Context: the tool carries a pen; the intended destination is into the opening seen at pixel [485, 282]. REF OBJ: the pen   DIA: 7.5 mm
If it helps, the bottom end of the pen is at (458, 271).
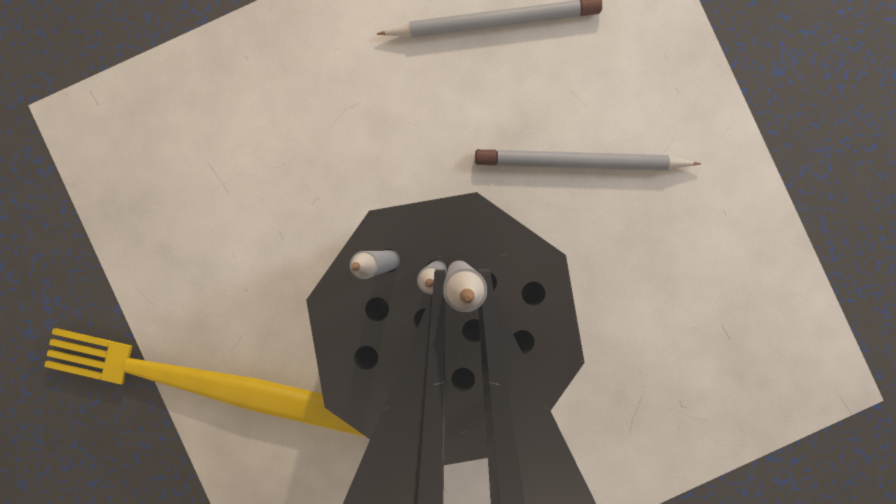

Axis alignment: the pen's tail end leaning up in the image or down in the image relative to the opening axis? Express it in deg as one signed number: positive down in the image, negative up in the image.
-0.3
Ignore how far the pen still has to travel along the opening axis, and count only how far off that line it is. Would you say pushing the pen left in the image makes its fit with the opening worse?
Yes
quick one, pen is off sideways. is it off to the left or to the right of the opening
to the left
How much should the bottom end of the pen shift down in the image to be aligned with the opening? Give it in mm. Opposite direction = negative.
5
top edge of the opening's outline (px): (485, 270)
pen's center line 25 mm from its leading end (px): (459, 274)
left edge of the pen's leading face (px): (450, 271)
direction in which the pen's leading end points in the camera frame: [0.00, 0.01, 1.00]
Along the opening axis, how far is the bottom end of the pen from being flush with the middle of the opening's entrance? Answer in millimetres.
Unclear from nearly end-on: probably 9 to 31 mm. A look from the side would settle it.
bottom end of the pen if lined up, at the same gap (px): (488, 285)
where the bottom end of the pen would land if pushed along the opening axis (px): (458, 269)
